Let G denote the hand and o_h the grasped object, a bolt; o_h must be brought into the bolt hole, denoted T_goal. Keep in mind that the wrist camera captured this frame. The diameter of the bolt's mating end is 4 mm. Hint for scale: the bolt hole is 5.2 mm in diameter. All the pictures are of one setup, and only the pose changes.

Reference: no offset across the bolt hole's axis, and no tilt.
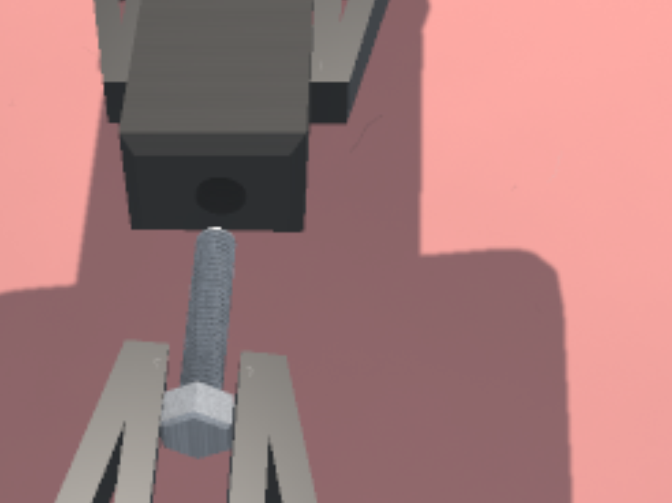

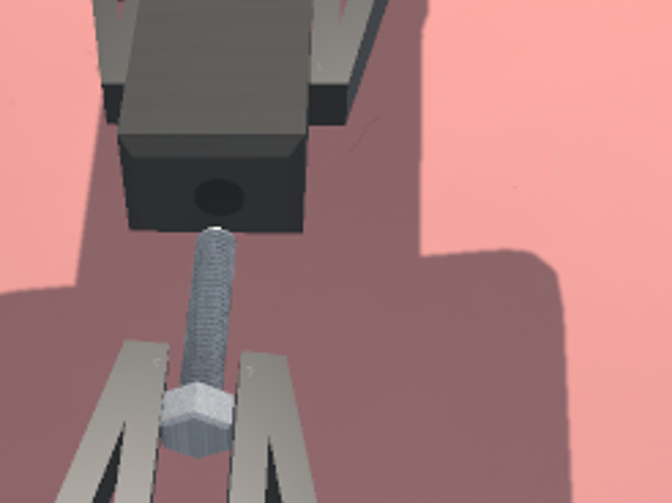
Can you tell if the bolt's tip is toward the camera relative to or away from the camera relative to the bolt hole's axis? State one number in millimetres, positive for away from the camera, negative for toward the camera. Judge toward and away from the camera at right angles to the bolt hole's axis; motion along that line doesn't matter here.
0.2
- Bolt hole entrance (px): [219, 197]
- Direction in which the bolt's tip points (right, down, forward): [0.12, -0.81, 0.57]

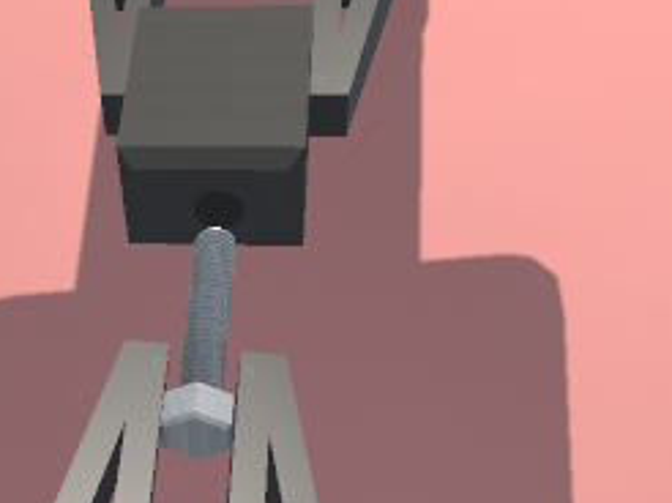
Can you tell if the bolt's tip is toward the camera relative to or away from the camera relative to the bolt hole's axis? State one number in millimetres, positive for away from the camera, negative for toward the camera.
0.1
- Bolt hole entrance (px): [218, 210]
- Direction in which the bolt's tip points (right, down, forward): [0.12, -0.81, 0.57]

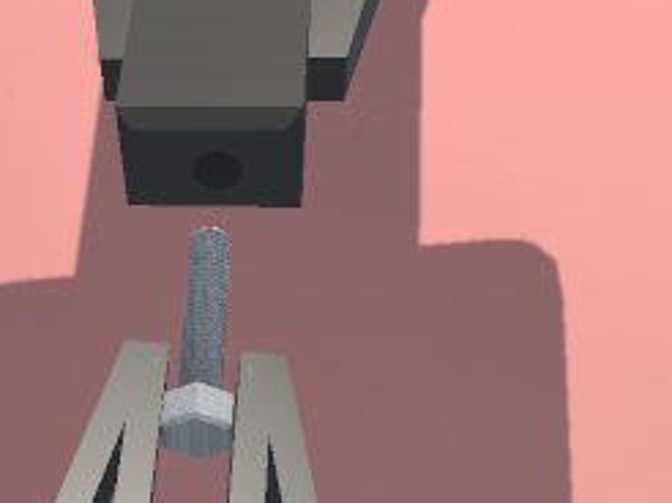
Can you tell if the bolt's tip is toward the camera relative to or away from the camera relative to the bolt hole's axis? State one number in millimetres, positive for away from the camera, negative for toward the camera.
1.8
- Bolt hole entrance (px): [217, 170]
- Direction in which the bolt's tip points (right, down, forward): [0.10, -0.82, 0.57]

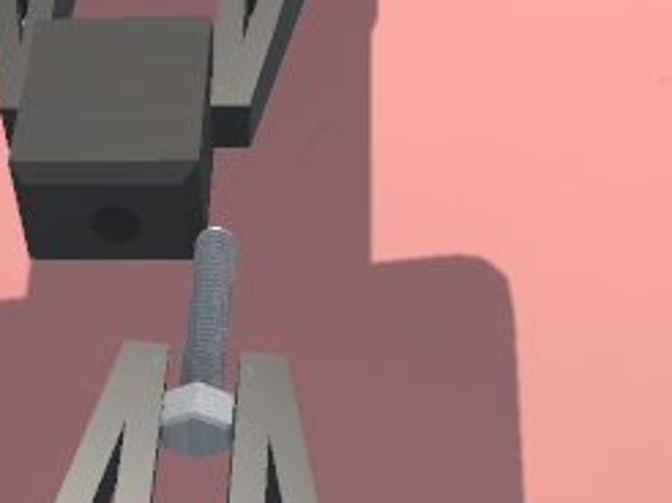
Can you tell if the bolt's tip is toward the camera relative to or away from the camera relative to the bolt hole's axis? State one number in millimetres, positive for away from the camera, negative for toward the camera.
0.6
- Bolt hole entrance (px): [115, 225]
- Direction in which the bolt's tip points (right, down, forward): [0.12, -0.81, 0.57]

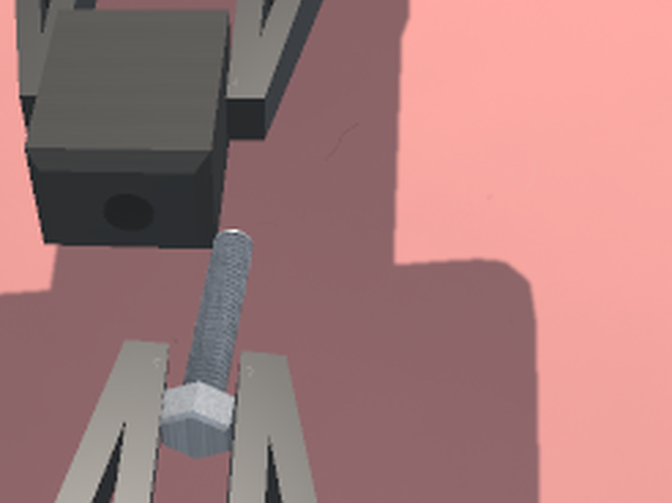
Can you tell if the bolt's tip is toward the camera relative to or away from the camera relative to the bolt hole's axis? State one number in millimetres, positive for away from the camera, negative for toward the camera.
-0.8
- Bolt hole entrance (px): [128, 212]
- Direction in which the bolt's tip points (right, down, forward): [0.20, -0.80, 0.56]

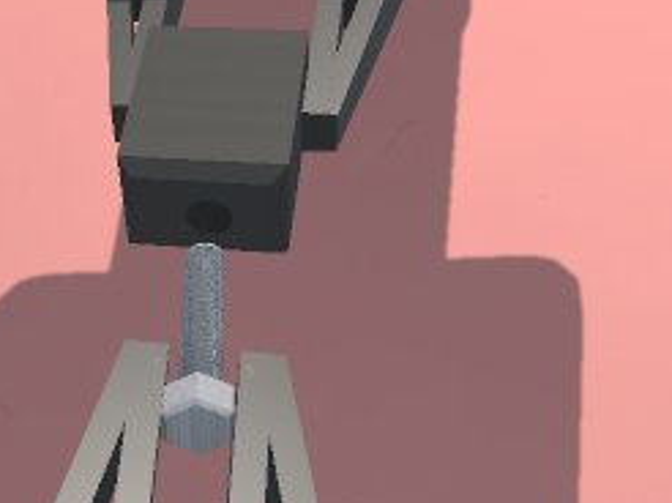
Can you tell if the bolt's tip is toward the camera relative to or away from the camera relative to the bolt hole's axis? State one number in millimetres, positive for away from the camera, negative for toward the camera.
-7.0
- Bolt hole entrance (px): [209, 217]
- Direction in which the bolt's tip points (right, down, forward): [0.08, -0.72, 0.69]

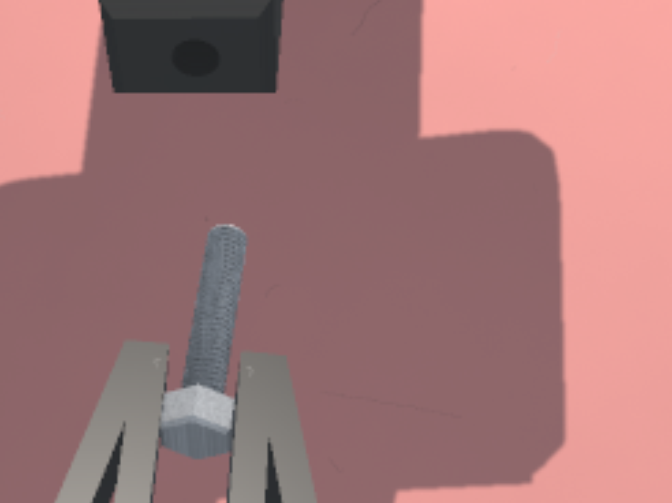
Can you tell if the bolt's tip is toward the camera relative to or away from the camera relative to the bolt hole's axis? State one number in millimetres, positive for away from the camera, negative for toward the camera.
-0.1
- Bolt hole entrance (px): [195, 58]
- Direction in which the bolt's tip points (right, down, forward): [0.17, -0.83, 0.52]
